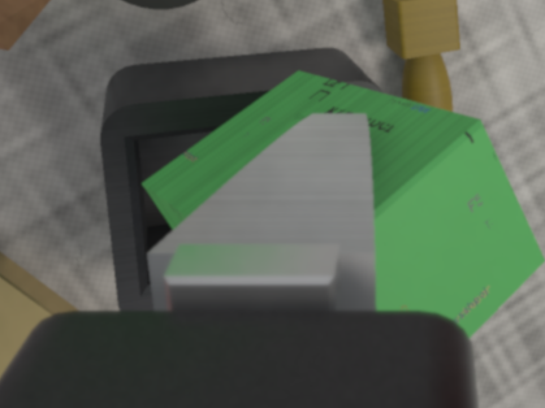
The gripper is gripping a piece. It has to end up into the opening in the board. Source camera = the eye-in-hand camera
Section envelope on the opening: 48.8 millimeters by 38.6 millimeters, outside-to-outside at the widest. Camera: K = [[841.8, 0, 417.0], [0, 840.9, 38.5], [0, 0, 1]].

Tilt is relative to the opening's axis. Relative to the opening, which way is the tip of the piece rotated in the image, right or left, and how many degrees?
Left, 19 degrees
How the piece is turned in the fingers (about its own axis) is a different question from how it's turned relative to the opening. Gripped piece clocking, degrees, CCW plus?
+22°
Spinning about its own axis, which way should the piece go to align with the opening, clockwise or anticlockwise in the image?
It should go clockwise.
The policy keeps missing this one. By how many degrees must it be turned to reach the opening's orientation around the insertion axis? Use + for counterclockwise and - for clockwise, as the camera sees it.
-25°
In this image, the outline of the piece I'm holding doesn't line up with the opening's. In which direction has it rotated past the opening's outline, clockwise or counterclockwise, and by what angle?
Counterclockwise, 25°.
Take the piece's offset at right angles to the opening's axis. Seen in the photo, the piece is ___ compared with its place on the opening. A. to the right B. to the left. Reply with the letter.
A
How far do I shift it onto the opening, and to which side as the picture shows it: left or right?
5.0 mm to the left
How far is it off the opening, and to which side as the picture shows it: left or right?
5.0 mm to the right
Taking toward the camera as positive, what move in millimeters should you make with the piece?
-10.5 mm
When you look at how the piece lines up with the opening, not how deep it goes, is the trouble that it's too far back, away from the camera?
No
